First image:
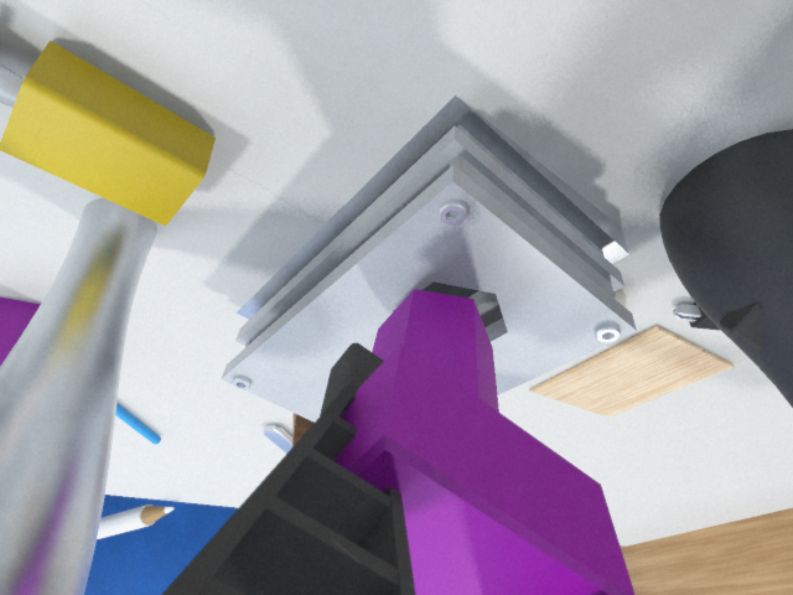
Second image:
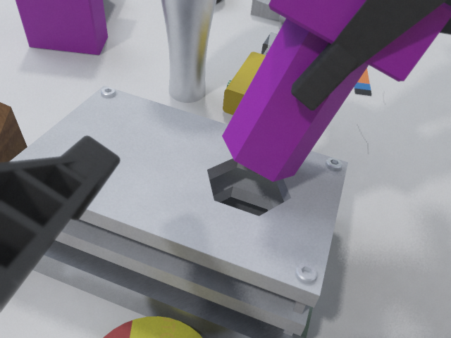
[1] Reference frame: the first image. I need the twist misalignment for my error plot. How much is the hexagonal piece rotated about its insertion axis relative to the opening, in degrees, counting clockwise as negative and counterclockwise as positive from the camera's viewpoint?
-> 4.9°
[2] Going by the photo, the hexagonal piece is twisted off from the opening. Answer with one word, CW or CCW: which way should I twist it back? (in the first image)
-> CW
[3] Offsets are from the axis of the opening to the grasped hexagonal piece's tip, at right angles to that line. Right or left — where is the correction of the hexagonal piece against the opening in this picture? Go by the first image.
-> Right
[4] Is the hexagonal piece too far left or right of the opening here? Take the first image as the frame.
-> left
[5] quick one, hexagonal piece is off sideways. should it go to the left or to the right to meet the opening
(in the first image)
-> to the right
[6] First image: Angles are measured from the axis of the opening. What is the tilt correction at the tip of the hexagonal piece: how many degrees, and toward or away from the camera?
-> 20.4° toward the camera
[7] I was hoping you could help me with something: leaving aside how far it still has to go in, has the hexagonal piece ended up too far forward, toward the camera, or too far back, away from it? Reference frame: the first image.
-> forward
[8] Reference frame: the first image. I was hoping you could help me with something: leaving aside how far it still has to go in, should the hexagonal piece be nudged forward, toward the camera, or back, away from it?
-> back
